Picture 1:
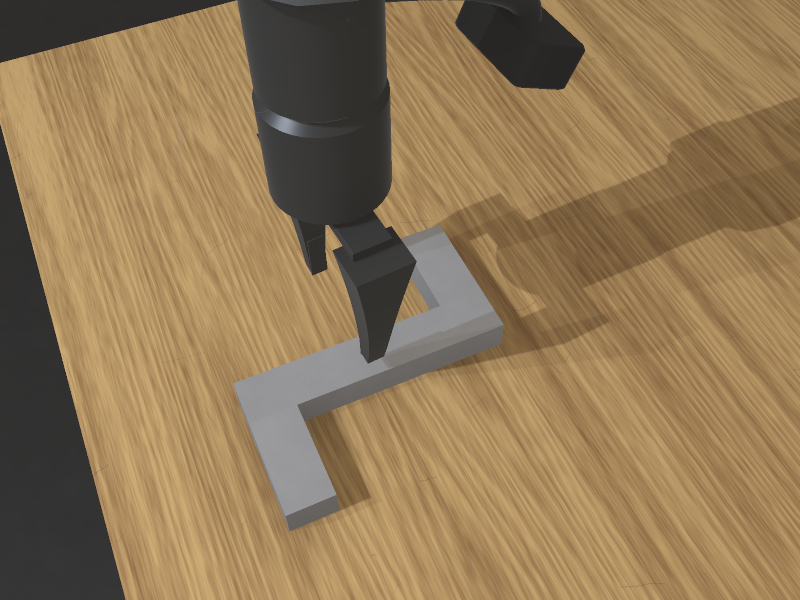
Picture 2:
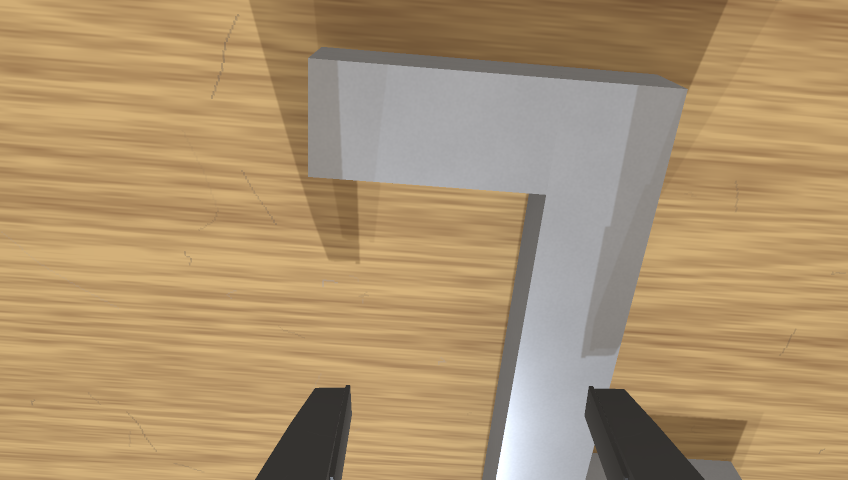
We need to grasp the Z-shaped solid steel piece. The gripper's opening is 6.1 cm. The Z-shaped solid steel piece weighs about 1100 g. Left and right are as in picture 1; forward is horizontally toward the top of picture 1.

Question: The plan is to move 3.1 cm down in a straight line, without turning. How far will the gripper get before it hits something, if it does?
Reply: About 1.2 cm
